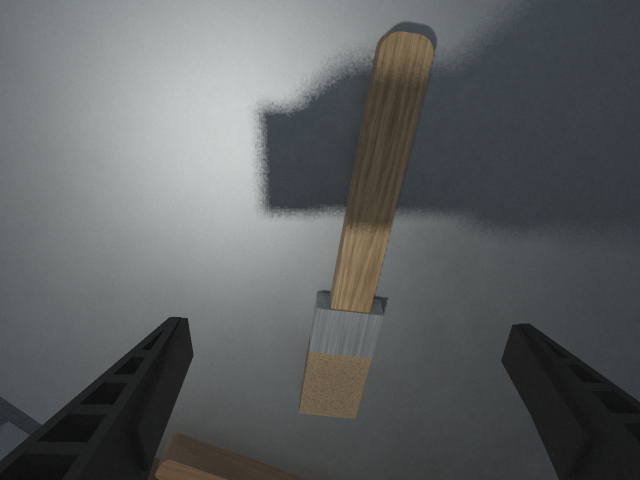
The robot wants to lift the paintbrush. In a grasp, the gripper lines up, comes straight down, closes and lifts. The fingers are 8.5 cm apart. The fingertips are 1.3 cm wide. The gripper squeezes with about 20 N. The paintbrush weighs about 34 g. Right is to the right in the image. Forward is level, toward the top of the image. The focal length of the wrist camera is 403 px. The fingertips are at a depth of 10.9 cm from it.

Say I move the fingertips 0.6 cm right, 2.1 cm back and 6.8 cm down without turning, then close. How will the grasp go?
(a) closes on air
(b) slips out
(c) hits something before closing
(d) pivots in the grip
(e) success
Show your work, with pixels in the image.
Open fingertips: (255, 269) and (447, 273)
Their height above the table: 0.8 cm
Way in: clear.
The fingers overlap it by 0.4 cm from their tips.
Width at the pads: 1.9 cm
Once gripped, the pads press on it head-on.
Weight: about 34 g
Center of mass: (353, 285), 0.9 cm horizontally from the middle of where it's gripped
The pads can hold that.
Answer: e

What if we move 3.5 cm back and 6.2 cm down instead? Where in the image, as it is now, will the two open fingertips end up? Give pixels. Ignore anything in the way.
(241, 302) and (431, 306)
